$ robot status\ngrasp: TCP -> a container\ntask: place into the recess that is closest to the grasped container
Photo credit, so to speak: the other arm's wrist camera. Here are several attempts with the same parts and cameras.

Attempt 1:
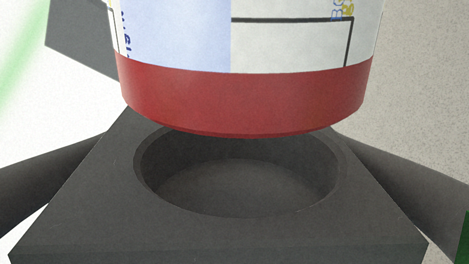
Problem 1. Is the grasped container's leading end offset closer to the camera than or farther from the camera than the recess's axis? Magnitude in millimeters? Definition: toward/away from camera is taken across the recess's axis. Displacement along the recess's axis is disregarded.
closer, 9.7 mm

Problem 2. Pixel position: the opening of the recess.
(239, 148)

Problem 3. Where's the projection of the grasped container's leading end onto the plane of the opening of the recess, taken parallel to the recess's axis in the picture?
(239, 163)

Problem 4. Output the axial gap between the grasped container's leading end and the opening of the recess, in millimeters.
24.2 mm

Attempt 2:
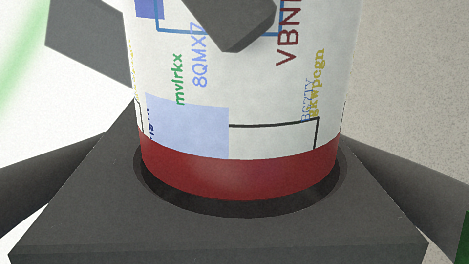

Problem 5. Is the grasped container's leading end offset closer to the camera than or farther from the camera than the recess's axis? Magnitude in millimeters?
0.0 mm

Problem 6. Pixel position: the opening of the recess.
(239, 148)

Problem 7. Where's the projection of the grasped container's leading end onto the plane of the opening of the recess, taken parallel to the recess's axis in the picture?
(238, 148)

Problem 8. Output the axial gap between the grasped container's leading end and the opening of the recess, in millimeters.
0.7 mm

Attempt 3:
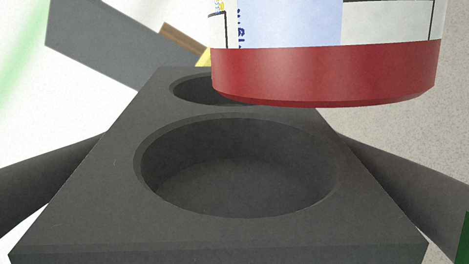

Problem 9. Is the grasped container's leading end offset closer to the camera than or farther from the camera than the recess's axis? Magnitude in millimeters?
farther, 4.0 mm

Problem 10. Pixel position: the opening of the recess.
(239, 148)

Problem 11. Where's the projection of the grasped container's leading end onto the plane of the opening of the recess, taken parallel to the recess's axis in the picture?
(305, 149)

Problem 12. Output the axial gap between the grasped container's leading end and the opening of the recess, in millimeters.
22.5 mm

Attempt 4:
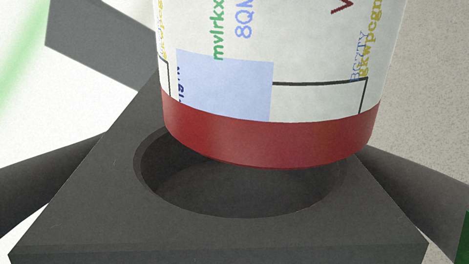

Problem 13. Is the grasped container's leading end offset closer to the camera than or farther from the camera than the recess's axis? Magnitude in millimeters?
closer, 0.8 mm

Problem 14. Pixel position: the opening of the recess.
(239, 148)

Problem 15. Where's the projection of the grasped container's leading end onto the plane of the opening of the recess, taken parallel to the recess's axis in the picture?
(262, 150)

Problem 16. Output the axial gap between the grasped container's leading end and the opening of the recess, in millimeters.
12.4 mm

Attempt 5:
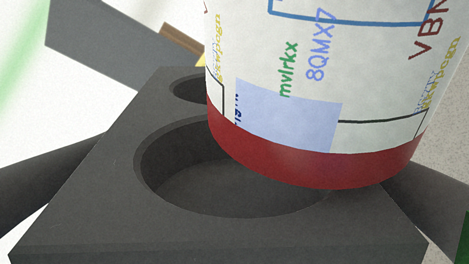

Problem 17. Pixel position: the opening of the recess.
(239, 148)

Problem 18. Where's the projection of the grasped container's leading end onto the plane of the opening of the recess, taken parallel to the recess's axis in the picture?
(301, 150)

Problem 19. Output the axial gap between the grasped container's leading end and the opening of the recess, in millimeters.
11.4 mm

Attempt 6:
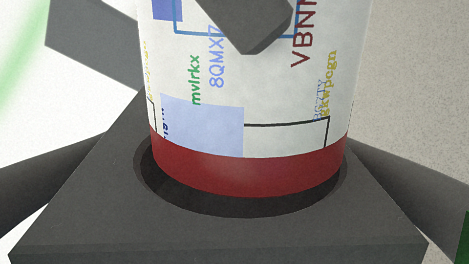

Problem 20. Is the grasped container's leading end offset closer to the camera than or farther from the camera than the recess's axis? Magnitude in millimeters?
farther, 2.0 mm

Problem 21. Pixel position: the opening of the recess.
(239, 148)

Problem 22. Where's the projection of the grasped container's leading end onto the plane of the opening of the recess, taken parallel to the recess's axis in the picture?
(246, 146)

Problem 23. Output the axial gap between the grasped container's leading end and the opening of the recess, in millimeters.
0.2 mm

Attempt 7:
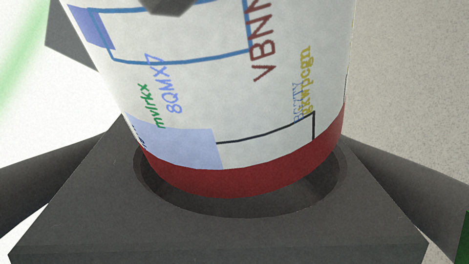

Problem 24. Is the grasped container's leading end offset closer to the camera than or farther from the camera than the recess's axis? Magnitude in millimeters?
0.0 mm

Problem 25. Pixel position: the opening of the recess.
(239, 148)

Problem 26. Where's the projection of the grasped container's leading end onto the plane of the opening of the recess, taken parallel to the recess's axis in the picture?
(239, 148)

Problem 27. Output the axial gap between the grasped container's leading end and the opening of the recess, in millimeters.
10.9 mm

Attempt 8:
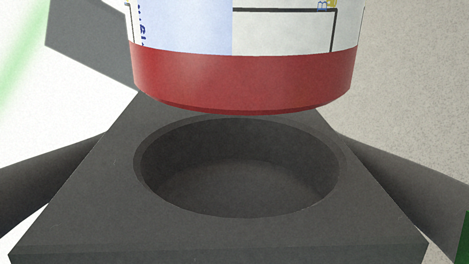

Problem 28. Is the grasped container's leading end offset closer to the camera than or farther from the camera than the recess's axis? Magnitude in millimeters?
0.0 mm

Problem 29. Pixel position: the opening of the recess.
(239, 148)

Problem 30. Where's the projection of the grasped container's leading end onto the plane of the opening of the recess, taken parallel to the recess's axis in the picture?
(239, 148)

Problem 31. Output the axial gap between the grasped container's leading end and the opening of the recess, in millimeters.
24.3 mm
